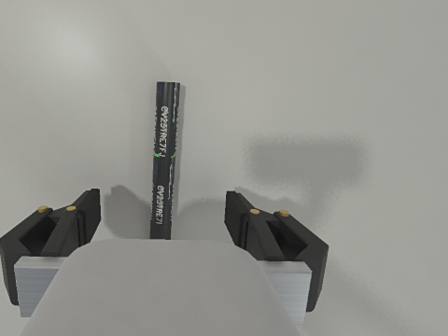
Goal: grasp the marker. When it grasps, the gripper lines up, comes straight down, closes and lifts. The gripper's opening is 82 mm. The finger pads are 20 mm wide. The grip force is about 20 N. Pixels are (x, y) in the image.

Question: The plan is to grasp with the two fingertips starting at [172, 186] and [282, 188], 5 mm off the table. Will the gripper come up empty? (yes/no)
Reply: yes
